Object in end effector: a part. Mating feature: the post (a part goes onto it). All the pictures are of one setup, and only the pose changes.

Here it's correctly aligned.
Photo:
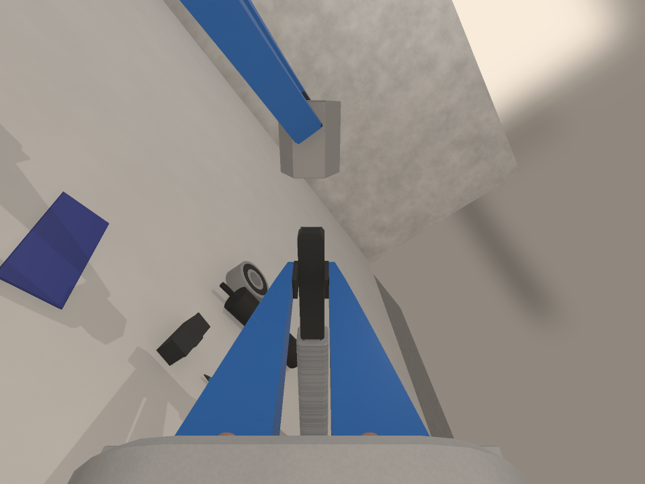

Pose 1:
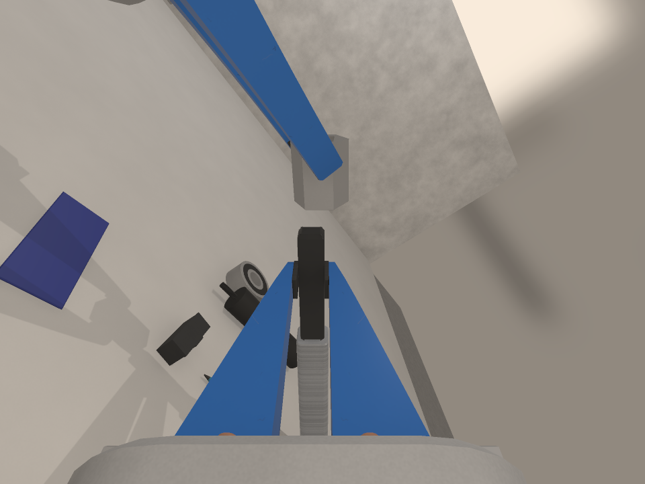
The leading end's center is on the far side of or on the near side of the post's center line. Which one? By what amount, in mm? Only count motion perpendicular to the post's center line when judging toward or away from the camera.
far side, 6.8 mm
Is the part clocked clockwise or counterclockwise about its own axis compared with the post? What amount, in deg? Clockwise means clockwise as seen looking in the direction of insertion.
clockwise, 4.4 degrees
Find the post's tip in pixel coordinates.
(311, 230)
